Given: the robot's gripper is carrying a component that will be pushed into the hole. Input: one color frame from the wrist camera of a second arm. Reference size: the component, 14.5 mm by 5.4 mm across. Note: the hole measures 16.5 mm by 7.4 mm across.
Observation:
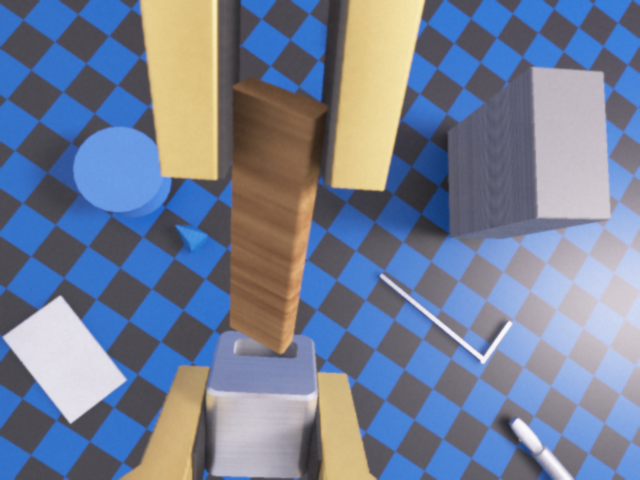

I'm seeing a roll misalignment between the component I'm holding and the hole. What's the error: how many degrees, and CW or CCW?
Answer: 29.0° CW

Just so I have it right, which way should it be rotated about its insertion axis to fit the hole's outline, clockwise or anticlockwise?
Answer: Anticlockwise

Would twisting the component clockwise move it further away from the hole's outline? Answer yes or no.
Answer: Yes

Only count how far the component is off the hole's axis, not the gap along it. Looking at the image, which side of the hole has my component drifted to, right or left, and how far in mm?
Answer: Left, 2 mm

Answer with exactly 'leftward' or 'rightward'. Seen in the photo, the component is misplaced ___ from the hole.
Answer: leftward

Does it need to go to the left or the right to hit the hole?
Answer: right

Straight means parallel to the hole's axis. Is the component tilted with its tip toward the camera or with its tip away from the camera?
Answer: It's tilted 19.4° with its tip away from the camera.

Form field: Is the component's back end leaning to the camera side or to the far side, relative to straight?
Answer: The back end leans 19.4° to the camera side.

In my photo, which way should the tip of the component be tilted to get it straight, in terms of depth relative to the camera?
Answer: Toward the camera

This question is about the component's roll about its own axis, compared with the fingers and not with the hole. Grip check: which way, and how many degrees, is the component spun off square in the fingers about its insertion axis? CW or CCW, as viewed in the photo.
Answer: CW 29.6°

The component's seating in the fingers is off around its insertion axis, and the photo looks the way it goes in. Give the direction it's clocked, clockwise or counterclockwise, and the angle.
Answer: clockwise, 29.6°

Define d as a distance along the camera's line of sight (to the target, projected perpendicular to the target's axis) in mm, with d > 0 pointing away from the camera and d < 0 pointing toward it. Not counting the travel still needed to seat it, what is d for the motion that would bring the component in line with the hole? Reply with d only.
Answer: 11

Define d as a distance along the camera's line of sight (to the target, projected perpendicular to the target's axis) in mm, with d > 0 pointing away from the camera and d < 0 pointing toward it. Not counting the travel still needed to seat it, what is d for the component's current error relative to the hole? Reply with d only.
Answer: -11

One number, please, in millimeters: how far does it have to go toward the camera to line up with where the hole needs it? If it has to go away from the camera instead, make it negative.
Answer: -11 mm
